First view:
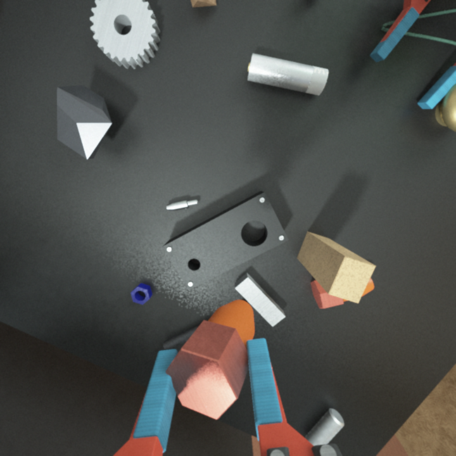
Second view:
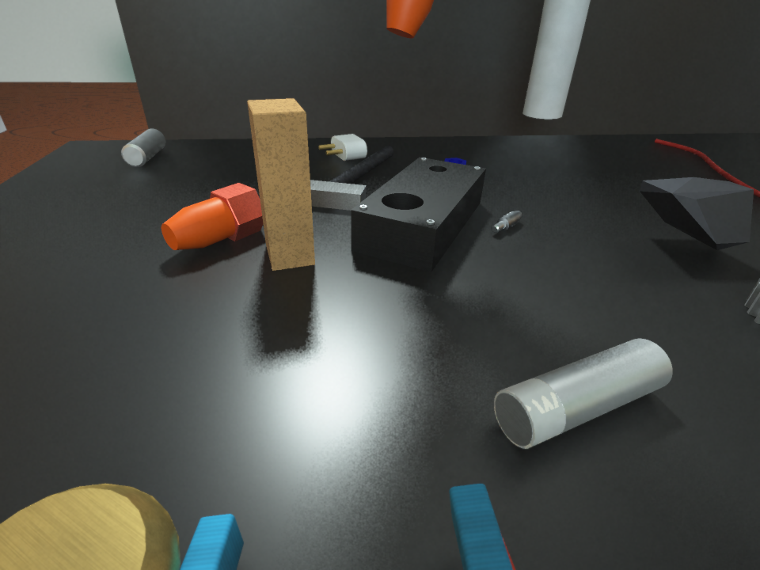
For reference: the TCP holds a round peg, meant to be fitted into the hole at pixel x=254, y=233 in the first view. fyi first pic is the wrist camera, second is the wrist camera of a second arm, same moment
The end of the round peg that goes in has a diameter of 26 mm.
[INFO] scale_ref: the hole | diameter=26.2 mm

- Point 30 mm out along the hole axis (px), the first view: [257, 241]
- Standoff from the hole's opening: 88 mm
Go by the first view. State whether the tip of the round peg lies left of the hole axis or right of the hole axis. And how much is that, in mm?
24 mm left
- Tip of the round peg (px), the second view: [400, 33]
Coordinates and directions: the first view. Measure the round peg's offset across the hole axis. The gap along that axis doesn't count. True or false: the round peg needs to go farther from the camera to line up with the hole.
False
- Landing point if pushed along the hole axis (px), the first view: [236, 263]
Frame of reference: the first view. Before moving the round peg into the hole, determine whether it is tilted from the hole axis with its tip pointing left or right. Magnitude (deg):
20° right
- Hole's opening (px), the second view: [402, 201]
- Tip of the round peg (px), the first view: [241, 311]
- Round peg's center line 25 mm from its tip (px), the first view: [227, 335]
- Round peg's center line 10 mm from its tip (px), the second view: [405, 13]
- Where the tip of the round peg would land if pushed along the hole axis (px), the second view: [392, 180]
